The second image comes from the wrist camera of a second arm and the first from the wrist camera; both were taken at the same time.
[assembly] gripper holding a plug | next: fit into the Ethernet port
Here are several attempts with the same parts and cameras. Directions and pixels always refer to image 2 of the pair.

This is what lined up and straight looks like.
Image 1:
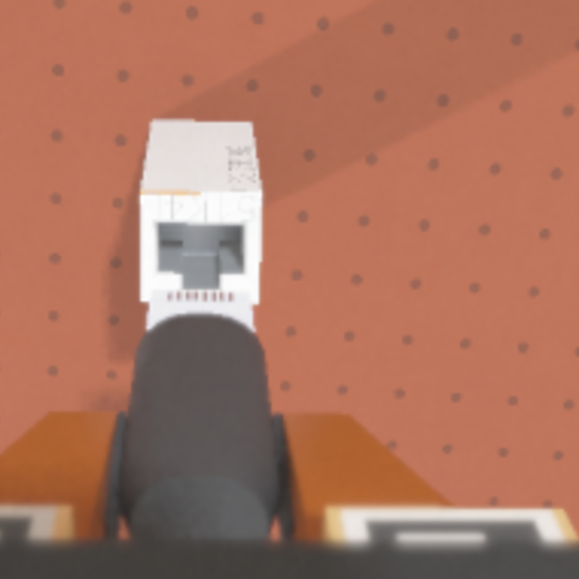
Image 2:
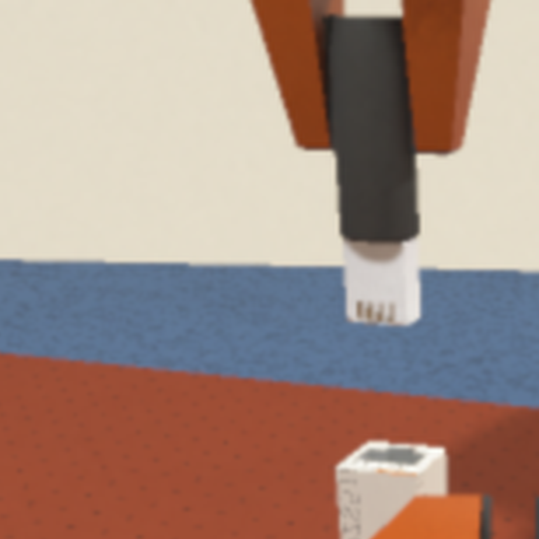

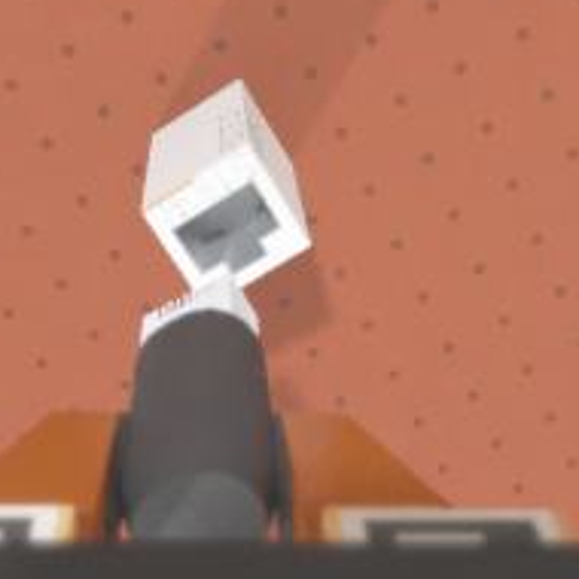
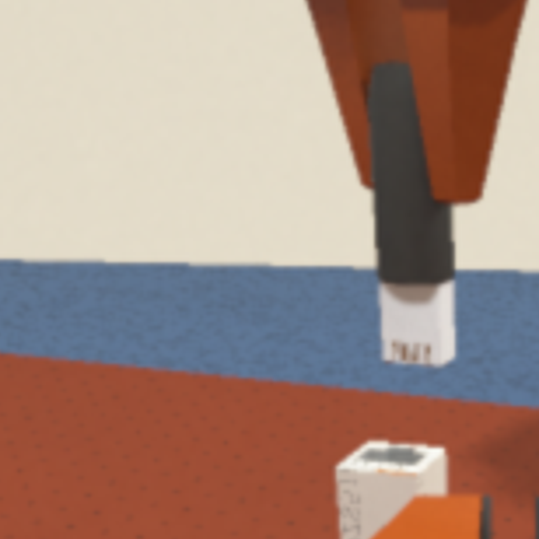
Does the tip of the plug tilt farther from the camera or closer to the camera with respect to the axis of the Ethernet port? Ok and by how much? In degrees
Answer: 0°
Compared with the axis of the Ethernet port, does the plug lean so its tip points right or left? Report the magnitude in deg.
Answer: 0°
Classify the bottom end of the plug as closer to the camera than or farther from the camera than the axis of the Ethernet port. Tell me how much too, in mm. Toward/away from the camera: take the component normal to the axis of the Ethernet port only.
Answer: 0.1 mm farther
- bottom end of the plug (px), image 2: (419, 359)
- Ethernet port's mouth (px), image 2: (391, 456)
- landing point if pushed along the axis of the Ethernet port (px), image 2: (423, 455)

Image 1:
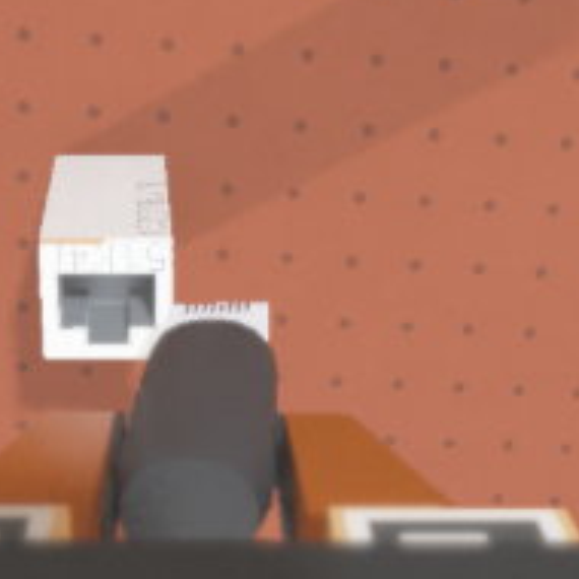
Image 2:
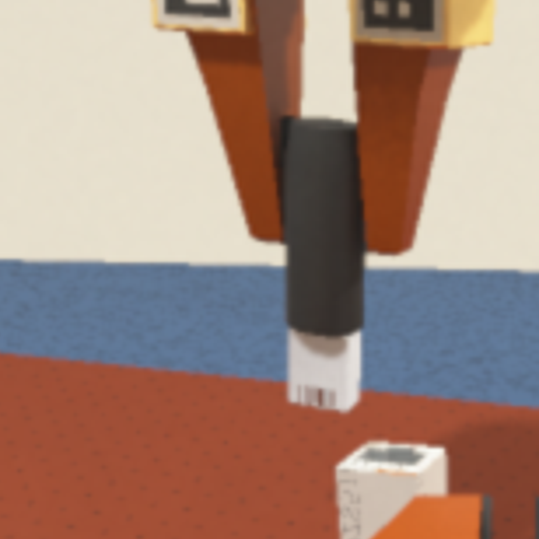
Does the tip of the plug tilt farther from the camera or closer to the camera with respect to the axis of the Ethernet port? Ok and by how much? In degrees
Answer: 6° farther
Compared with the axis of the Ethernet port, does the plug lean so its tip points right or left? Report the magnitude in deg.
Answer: 4° left
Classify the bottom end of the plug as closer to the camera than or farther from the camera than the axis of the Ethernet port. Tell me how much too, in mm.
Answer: 5.8 mm farther
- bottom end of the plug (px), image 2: (324, 401)
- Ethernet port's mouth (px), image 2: (391, 456)
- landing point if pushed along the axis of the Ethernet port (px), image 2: (327, 450)

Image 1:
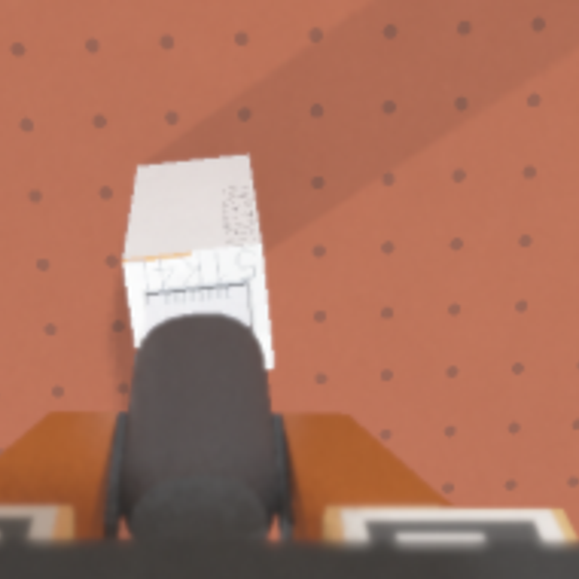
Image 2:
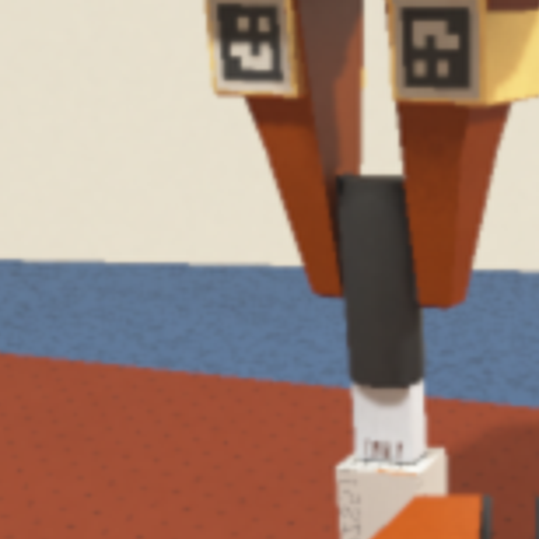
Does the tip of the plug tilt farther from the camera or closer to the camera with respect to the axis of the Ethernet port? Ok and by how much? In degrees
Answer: 0°
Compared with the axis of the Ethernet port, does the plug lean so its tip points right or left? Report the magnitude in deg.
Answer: 0°
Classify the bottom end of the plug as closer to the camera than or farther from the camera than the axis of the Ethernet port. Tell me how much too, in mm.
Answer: 0.0 mm
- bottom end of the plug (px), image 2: (391, 455)
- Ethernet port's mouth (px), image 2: (391, 456)
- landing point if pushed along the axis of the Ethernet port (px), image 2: (391, 456)
